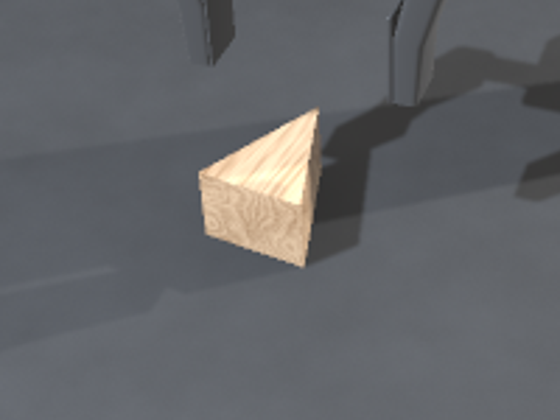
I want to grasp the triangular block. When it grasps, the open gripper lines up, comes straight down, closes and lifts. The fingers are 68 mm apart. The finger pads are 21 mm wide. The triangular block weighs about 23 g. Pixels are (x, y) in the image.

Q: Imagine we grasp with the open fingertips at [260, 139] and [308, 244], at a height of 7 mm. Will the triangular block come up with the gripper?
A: No
